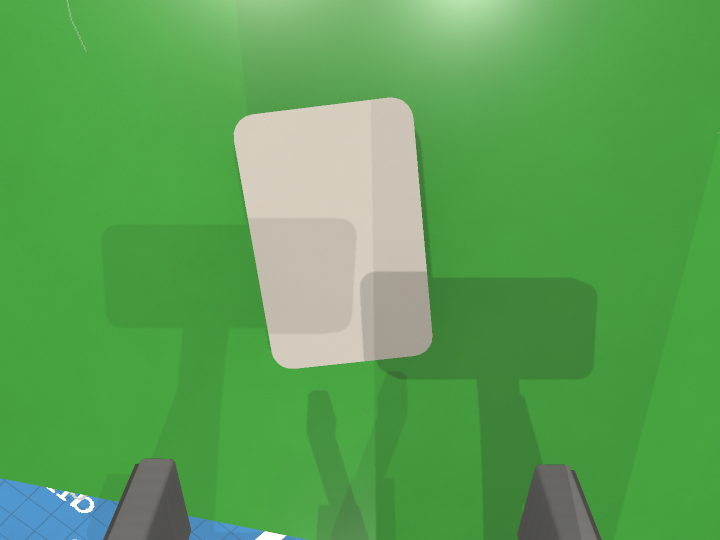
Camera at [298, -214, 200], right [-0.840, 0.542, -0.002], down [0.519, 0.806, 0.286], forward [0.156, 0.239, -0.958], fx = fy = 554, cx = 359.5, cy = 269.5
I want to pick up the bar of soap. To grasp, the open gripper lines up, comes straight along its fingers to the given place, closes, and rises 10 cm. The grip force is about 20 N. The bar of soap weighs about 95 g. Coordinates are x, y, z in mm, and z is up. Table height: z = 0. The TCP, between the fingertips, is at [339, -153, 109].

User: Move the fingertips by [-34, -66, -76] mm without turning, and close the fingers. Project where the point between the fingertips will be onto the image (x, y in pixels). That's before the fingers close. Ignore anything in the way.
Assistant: [333, 102]

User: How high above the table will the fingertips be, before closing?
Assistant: 33 mm

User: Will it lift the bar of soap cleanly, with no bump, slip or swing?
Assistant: No
